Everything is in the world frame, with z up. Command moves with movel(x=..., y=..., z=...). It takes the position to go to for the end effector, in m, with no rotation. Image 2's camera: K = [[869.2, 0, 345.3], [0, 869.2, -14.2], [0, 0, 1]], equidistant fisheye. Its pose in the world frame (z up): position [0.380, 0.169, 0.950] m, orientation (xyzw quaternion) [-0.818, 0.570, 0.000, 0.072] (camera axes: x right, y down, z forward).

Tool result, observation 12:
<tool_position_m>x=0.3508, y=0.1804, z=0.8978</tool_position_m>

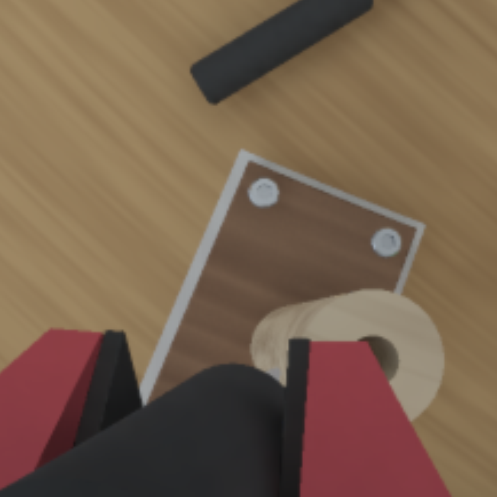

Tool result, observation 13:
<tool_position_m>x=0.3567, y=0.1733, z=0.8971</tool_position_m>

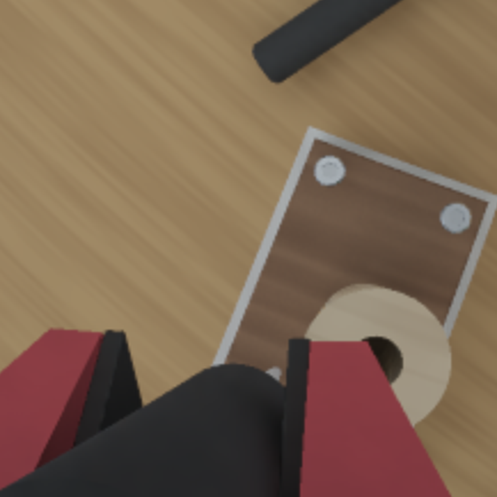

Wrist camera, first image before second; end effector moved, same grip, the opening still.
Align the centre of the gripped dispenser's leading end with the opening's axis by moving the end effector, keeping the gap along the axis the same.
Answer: movel(x=0.3619, y=0.1628, z=0.8959)
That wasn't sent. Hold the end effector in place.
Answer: movel(x=0.3567, y=0.1733, z=0.8971)
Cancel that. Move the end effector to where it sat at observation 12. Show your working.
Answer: Now at x=0.3567, y=0.1733, z=0.8971
Move by x=-0.0059, y=0.0071, z=0.0007
x: 0.3567 - 0.0059 = 0.3508
y: 0.1733 + 0.0071 = 0.1804
z: 0.8971 + 0.0007 = 0.8978
Answer: movel(x=0.3508, y=0.1804, z=0.8978)
